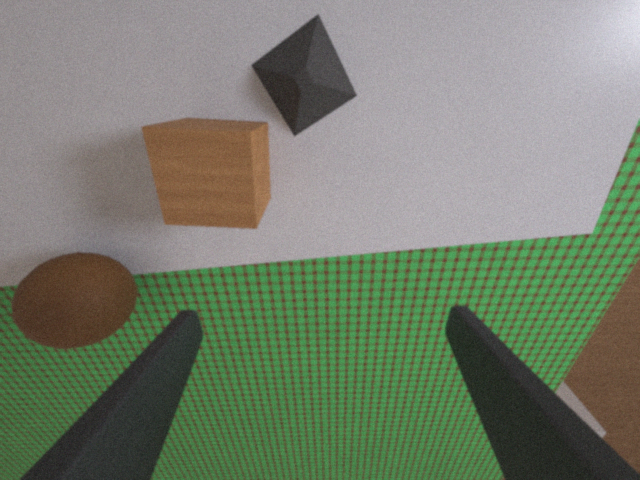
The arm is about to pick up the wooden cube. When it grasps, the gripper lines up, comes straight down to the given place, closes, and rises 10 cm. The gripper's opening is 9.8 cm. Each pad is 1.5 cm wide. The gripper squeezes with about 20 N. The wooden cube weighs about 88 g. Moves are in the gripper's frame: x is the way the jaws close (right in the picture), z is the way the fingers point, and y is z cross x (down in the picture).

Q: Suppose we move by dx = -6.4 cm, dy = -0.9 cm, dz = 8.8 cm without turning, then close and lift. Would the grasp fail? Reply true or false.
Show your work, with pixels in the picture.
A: Open fingertips: (152, 216) and (299, 214)
Their height above the table: 2.8 cm
Way in: clear.
The fingers overlap it by 2.5 cm from their tips.
Width at the pads: 5.2 cm
Once gripped, the pads press on it head-on.
Weight: about 88 g
Center of mass: (219, 169), 2.6 cm horizontally from the middle of where it's gripped
The pads can hold that.
Answer: false

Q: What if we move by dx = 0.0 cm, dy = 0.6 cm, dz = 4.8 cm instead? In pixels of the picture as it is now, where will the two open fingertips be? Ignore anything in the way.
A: (235, 267) and (410, 264)

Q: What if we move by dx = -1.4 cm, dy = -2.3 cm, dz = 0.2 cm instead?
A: (149, 272) and (419, 268)

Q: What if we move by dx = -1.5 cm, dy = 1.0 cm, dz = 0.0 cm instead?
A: (170, 341) and (405, 337)

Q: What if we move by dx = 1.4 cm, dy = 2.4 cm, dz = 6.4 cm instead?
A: (268, 275) and (420, 272)

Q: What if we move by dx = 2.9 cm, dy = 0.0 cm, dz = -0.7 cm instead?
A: (270, 335) and (533, 331)

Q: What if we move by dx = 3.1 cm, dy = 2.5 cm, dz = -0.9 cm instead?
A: (281, 382) and (521, 379)

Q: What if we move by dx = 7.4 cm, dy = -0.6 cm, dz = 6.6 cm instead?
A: (364, 231) and (529, 228)
